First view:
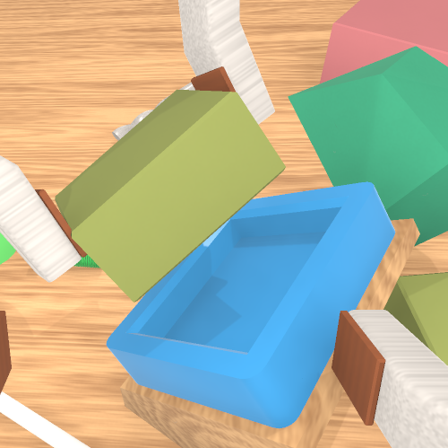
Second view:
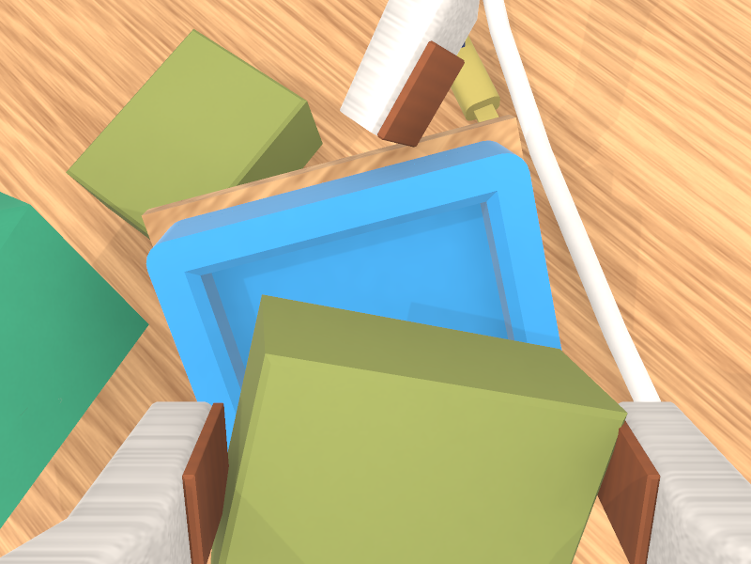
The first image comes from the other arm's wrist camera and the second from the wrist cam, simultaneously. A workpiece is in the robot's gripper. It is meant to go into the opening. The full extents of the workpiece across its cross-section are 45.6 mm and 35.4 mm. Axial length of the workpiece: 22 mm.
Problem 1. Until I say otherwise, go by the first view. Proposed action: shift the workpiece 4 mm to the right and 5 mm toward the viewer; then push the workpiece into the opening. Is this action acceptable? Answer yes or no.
No. Swing the workpiece's rear end 5 degrees to the right and 4 degrees away from the viewer, pivoting on its leading end. Twist it 29 degrees anticlockwise, as seen from its rear end. Then make that move, and push it straight in.
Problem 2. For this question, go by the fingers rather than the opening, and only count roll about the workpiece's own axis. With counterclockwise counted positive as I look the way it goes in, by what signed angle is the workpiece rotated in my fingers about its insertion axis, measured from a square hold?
-14°
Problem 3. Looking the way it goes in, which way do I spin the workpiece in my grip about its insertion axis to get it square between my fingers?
Counterclockwise
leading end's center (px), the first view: x=184, y=216
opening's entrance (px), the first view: x=234, y=266
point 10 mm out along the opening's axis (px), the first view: x=215, y=236
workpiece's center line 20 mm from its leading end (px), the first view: x=137, y=158
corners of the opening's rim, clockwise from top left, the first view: x=227, y=215, x=339, y=201, x=244, y=346, x=133, y=328
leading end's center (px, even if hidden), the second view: x=387, y=428
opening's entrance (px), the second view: x=371, y=346
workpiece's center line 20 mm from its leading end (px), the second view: x=416, y=506
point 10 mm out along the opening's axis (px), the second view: x=374, y=372
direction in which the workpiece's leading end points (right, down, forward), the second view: [-0.17, -0.30, 0.94]
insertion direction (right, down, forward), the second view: [-0.05, -0.33, 0.94]
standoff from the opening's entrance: 17 mm
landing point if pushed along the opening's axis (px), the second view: x=380, y=377
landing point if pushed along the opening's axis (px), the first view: x=217, y=266
